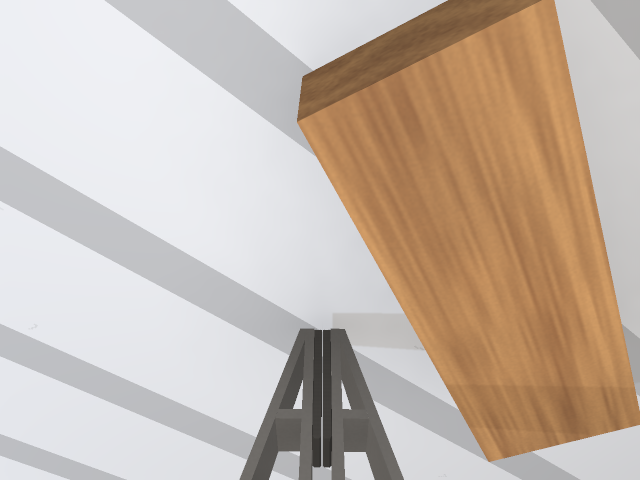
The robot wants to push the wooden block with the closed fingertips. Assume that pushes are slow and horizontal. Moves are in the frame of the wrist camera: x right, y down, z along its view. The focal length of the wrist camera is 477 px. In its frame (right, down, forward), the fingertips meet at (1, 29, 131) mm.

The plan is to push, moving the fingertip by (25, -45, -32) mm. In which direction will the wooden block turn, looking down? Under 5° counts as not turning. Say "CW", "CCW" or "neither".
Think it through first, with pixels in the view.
The push goes from (322, 344) to (444, 162).
In the view, it goes mostly up.
The center of mass is at (493, 271). Projected to the push's height, it's at (486, 256).
The push's line passes left of the center of mass.
Pushing up, left of the center of mass, turns it clockwise.
Answer: CW
